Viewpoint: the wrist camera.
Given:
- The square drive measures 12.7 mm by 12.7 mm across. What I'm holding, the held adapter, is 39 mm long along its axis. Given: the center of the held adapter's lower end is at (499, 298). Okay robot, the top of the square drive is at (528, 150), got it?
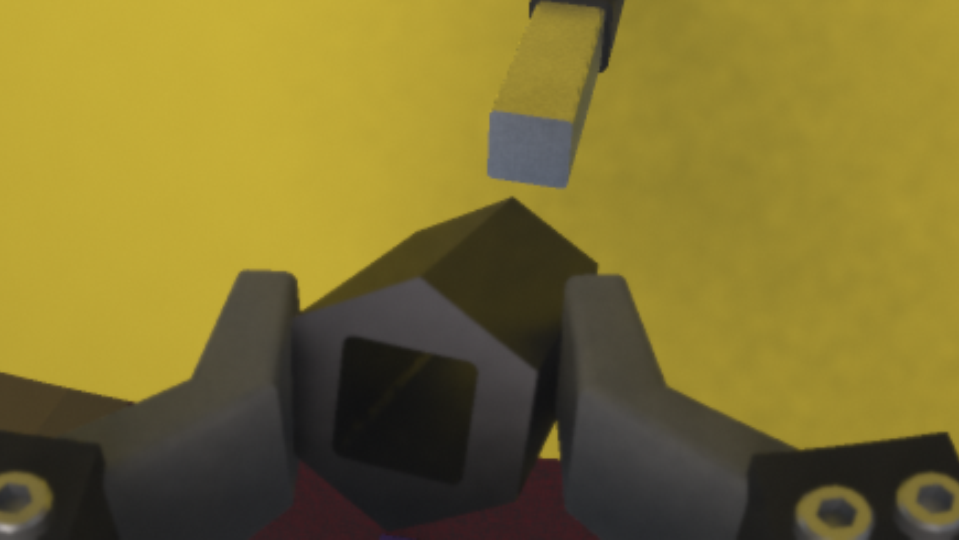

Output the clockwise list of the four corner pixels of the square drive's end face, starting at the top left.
(489, 109), (572, 121), (566, 189), (486, 177)

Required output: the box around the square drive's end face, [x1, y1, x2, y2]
[486, 109, 572, 189]

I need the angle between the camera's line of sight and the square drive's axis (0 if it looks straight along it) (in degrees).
36

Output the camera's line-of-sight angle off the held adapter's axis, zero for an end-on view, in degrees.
21

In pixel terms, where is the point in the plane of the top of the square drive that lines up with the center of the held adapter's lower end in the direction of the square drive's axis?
(547, 154)

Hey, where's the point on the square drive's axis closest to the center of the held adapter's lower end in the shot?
(477, 293)

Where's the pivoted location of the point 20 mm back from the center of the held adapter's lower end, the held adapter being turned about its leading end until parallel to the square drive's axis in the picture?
(460, 410)

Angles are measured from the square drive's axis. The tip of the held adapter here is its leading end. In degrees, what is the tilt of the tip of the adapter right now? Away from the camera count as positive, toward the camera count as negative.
+24°

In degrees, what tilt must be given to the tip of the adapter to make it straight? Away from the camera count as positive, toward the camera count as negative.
-24°

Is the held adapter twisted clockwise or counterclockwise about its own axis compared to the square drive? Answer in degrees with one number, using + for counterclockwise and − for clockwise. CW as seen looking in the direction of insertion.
1

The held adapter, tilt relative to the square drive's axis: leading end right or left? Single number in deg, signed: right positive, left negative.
8

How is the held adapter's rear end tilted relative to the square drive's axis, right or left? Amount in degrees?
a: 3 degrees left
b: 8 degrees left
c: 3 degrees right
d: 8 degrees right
b
